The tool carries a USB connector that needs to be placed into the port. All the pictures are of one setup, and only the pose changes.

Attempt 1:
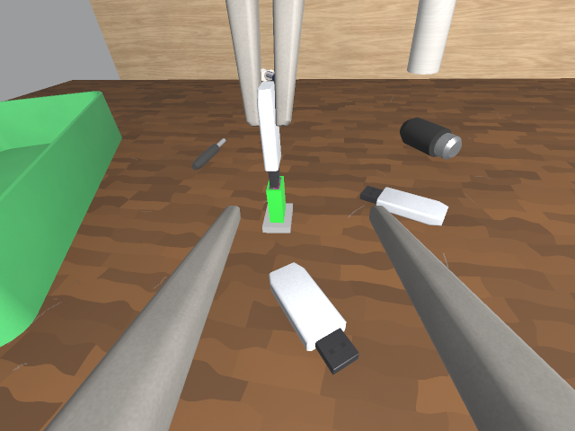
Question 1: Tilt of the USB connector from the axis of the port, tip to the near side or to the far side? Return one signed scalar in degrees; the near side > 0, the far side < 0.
0
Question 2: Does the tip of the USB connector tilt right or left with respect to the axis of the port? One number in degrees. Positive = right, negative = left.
0
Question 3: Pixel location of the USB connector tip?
(275, 182)
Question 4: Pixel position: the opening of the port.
(275, 183)

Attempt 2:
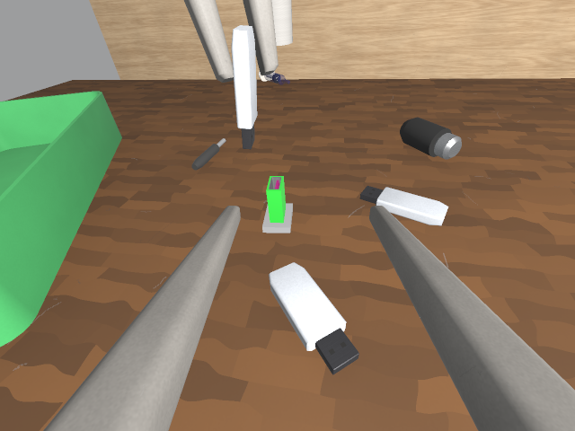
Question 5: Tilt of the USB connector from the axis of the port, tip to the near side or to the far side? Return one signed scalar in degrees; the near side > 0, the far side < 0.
-3
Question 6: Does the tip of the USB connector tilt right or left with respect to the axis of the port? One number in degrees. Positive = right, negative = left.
-5
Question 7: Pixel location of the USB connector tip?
(248, 144)
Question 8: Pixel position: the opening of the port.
(275, 183)

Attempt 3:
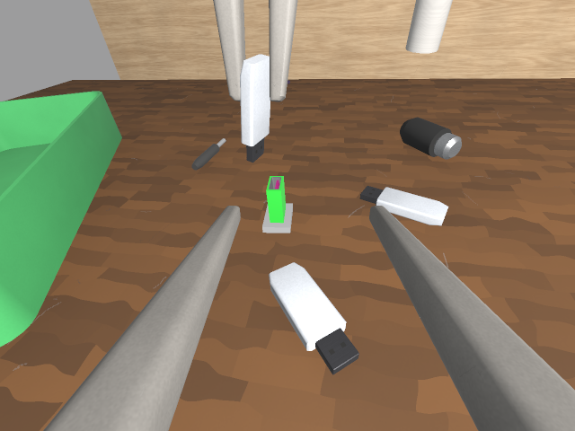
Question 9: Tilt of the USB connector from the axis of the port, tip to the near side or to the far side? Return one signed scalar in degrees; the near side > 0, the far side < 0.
-8
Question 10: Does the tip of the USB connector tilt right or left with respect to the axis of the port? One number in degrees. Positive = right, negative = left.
-8
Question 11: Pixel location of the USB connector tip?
(255, 157)
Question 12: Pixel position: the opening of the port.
(275, 183)

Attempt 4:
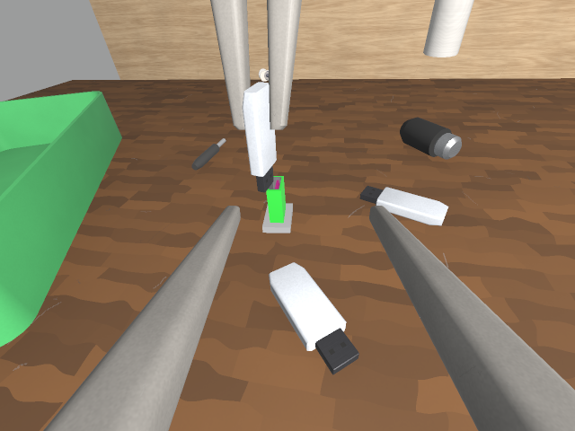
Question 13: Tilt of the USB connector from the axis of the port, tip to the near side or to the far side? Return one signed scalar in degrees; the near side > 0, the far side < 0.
-3
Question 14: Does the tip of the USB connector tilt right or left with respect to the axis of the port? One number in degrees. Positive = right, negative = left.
-1
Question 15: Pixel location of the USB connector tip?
(265, 186)
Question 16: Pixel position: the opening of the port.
(275, 183)

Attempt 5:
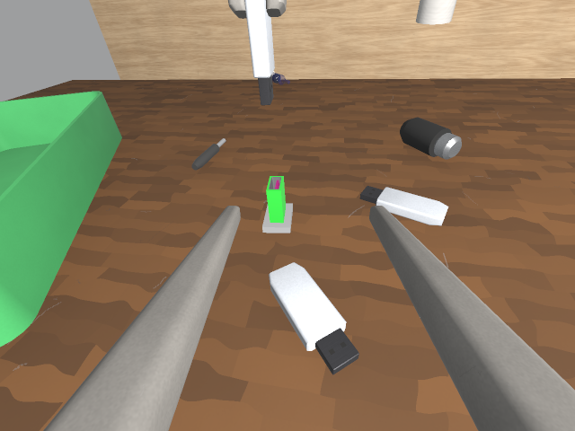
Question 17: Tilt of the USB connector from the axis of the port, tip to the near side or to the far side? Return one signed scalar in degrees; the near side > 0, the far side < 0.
0
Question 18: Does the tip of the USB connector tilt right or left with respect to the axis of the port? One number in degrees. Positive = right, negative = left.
0
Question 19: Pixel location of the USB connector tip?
(267, 101)
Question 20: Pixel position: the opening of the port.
(275, 183)

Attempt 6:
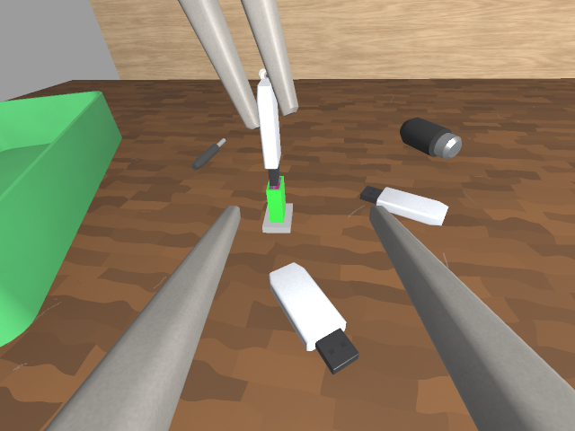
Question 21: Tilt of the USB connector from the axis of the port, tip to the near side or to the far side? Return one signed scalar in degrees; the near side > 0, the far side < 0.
0
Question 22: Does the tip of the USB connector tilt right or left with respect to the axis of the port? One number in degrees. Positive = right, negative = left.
0
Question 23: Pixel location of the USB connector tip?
(274, 180)
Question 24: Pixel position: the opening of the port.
(275, 183)
